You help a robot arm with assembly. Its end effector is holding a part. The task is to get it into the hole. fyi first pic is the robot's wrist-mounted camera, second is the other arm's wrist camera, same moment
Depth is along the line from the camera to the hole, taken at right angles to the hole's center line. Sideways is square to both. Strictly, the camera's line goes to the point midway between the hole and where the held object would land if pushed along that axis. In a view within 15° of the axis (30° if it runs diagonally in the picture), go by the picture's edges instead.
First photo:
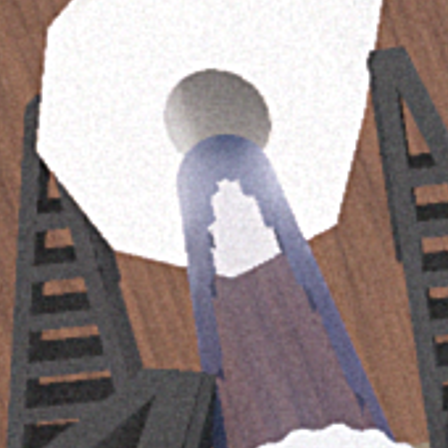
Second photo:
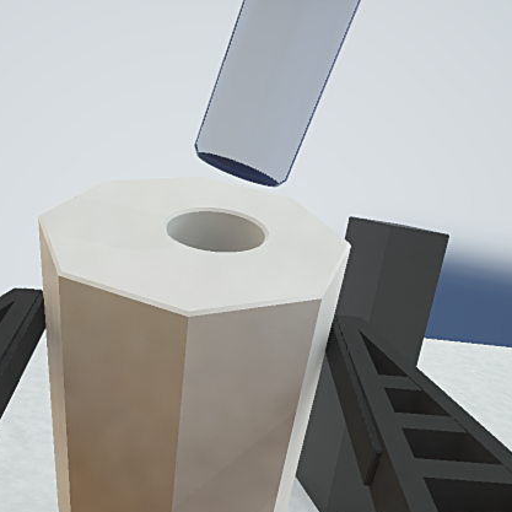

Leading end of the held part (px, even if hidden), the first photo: (225, 182)
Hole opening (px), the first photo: (216, 122)
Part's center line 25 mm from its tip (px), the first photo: (241, 235)
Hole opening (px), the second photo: (216, 228)
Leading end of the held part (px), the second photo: (238, 169)
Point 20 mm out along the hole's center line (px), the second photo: (230, 91)
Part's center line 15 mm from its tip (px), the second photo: (280, 56)
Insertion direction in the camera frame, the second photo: [-0.09, 0.84, 0.53]
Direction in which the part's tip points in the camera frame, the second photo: [-0.34, 0.86, 0.39]
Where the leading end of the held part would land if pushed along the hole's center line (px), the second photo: (229, 241)
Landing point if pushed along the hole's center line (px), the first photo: (237, 150)

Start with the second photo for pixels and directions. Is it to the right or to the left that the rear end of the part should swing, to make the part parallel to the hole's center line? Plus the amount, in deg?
14.0° left

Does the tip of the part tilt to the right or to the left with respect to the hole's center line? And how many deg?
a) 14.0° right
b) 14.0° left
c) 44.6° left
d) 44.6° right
b

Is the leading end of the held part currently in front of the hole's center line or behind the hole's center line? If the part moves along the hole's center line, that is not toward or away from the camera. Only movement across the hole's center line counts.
In front

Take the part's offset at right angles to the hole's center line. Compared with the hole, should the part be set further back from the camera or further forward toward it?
Further back

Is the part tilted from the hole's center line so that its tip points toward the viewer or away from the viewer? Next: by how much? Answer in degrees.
8.5° toward

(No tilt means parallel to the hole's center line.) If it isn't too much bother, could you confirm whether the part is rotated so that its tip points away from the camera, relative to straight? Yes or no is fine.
No

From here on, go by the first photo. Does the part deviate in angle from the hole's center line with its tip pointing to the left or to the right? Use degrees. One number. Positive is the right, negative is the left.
-8.1

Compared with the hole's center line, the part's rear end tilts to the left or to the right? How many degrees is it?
8.1° right

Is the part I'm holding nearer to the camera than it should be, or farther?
It's farther than it should be.

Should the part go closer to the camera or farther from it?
Closer
